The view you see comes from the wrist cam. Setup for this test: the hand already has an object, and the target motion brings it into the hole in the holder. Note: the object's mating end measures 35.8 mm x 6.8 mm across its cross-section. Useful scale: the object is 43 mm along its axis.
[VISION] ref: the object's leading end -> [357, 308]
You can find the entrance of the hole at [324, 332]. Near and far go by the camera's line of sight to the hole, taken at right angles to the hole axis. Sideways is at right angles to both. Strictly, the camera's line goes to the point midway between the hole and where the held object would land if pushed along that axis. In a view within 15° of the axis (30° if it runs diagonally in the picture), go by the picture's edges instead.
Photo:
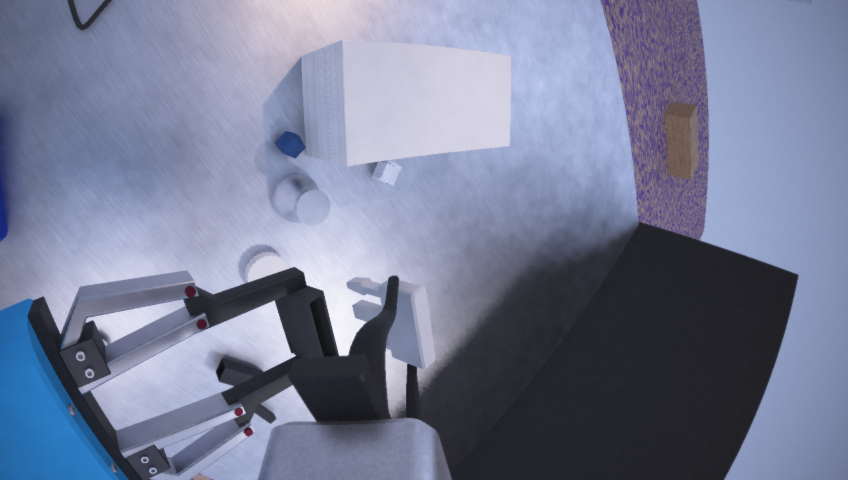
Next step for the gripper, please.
Swing the object's rear end 6° away from the camera, pivoting on its leading end. Move the object 17 mm down in the image and 13 mm toward the camera. Then guide it straight in.
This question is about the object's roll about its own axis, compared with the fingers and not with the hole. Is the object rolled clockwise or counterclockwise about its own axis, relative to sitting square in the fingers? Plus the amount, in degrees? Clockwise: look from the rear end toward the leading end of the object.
Clockwise, 10°
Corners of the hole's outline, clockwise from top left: [309, 303], [321, 295], [337, 357], [326, 366]
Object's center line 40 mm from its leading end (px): [420, 328]
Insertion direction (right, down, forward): [-0.85, -0.14, 0.51]
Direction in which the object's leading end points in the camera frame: [-0.79, -0.11, 0.60]
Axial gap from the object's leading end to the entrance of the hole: 4 mm
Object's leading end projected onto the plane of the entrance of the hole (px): [351, 306]
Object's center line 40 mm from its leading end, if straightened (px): [426, 329]
